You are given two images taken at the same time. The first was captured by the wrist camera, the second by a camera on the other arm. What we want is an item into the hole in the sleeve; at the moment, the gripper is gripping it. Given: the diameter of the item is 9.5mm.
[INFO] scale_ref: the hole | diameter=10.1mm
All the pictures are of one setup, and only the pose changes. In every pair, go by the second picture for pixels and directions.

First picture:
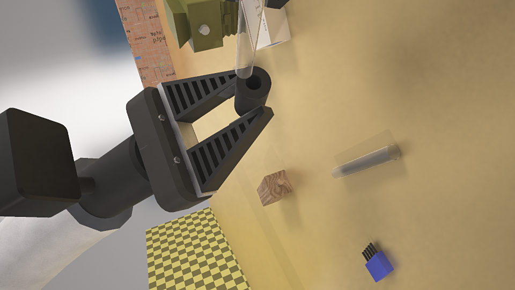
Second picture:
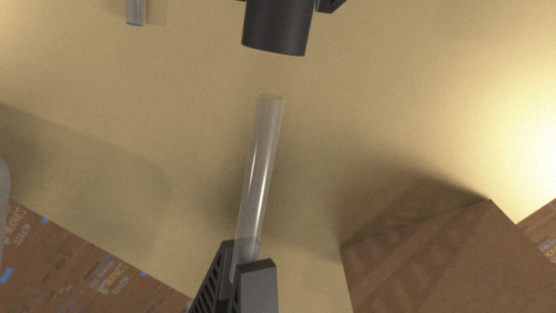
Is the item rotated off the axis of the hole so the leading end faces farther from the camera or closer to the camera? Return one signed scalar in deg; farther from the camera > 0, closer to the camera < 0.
0

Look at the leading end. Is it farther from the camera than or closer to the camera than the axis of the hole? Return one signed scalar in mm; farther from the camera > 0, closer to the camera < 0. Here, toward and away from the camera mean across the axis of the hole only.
-6

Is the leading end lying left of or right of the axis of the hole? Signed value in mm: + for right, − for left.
2

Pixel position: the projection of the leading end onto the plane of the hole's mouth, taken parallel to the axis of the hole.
(278,52)

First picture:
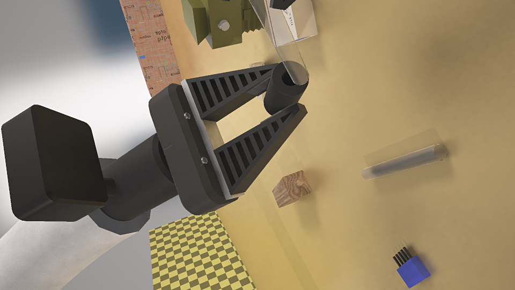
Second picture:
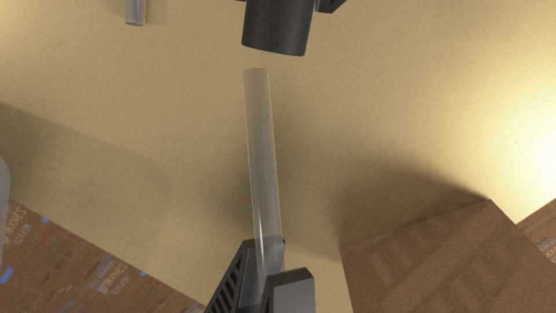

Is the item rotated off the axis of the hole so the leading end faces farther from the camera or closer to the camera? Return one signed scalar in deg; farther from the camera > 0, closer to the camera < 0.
23

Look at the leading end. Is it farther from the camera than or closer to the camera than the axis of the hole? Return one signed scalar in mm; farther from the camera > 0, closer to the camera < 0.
3

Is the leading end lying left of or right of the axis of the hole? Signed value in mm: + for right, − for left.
-5

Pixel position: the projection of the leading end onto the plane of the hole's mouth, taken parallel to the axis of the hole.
(258,47)

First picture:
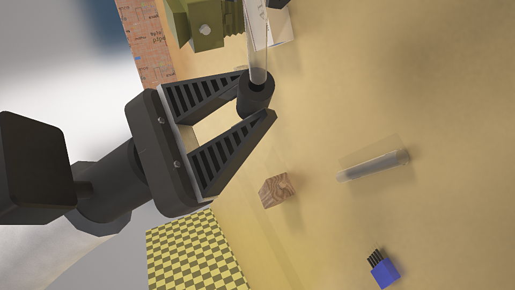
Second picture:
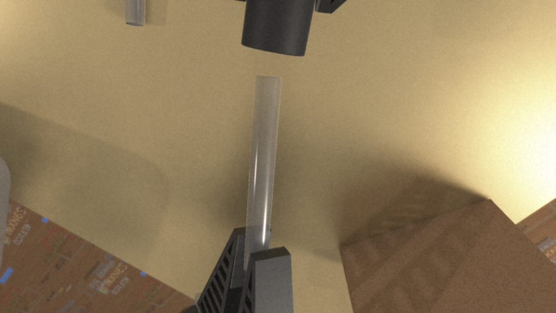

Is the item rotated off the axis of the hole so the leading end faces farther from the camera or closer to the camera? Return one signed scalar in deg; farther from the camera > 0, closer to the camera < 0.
5

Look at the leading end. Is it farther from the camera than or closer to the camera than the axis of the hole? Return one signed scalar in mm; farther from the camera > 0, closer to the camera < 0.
0

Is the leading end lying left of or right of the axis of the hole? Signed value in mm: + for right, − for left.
0

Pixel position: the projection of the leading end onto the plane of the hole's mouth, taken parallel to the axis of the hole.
(272,50)

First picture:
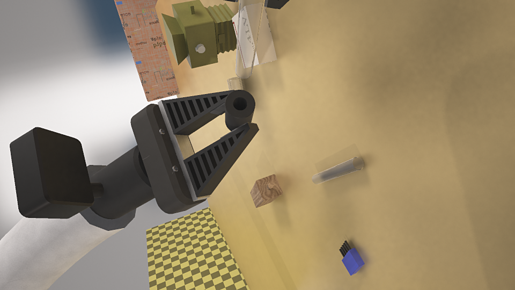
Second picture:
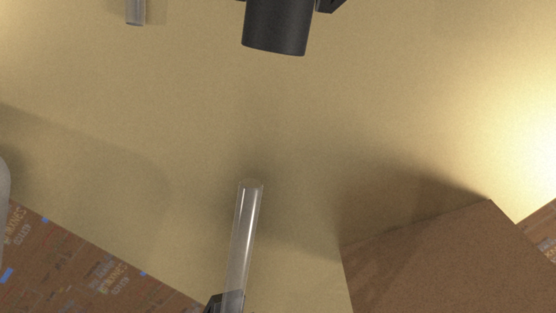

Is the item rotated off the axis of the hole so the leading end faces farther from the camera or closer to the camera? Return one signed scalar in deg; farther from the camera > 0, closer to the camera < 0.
0

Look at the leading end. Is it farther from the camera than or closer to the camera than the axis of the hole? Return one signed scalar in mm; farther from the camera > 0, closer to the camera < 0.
0

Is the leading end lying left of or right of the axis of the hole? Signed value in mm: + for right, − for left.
0

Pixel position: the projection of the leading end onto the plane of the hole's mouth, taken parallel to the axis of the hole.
(272,50)
